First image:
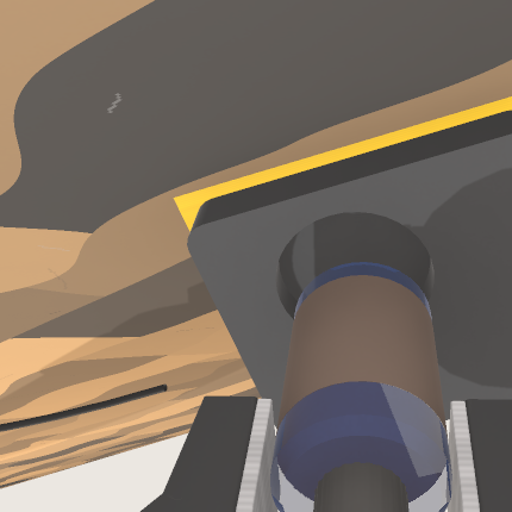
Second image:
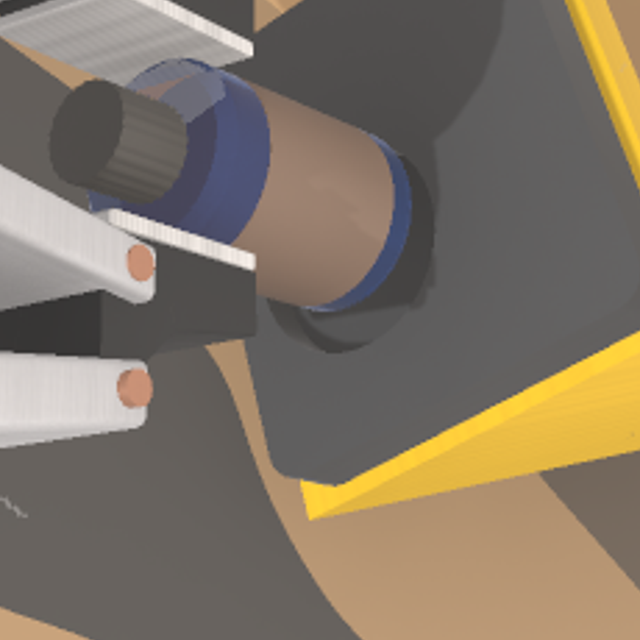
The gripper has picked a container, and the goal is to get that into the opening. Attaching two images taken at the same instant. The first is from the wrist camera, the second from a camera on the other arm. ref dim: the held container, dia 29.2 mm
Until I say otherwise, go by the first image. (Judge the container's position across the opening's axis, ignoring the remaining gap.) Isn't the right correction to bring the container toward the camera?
Yes
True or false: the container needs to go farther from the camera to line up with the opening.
False
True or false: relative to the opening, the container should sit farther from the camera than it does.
False
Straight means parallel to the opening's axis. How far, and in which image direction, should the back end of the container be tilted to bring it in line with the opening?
1.5° to the right
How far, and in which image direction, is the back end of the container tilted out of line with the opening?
1.5° to the left
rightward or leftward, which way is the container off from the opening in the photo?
rightward
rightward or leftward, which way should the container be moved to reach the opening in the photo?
leftward
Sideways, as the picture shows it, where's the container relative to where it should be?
Too far right
